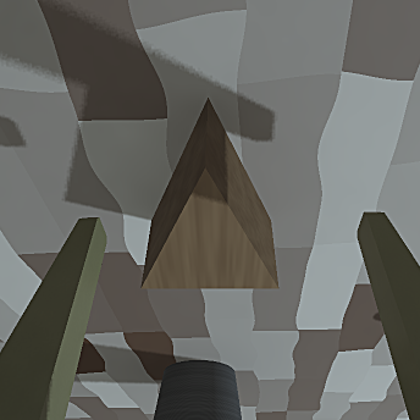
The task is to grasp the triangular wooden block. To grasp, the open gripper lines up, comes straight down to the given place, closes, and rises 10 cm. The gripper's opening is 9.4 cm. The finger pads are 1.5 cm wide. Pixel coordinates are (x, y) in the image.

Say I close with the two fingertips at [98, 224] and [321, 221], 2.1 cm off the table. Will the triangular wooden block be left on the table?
No
